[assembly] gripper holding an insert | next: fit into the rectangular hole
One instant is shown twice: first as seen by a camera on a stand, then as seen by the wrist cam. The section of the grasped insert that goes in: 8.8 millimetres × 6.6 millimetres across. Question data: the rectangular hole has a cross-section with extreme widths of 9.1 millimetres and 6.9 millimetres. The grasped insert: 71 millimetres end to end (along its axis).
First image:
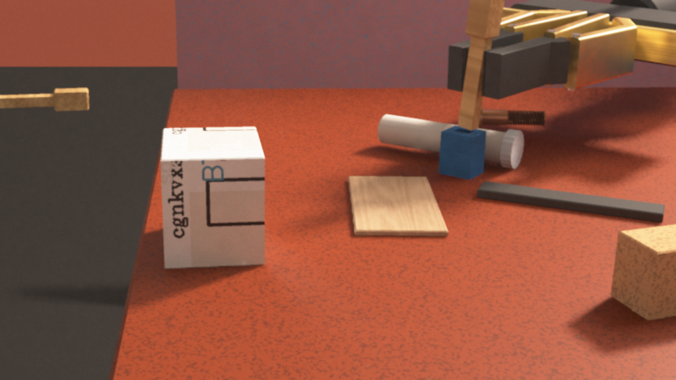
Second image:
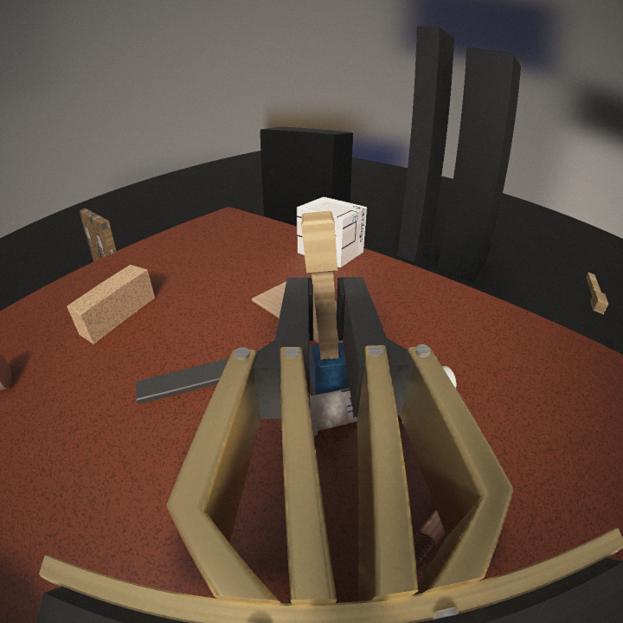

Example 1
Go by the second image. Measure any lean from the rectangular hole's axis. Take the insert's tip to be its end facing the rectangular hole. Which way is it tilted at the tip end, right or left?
right

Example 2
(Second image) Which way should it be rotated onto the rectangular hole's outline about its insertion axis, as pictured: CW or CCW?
CCW

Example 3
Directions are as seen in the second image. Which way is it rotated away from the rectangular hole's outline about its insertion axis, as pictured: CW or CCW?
CW

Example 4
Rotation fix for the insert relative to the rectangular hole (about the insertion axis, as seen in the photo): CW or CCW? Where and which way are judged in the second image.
CCW

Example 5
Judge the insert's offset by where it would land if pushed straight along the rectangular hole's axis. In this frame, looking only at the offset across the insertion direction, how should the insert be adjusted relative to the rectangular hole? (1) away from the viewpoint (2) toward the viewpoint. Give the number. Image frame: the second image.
1

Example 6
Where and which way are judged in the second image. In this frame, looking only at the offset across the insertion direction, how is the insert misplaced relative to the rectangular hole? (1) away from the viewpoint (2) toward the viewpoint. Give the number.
2

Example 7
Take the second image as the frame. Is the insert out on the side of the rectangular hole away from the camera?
No
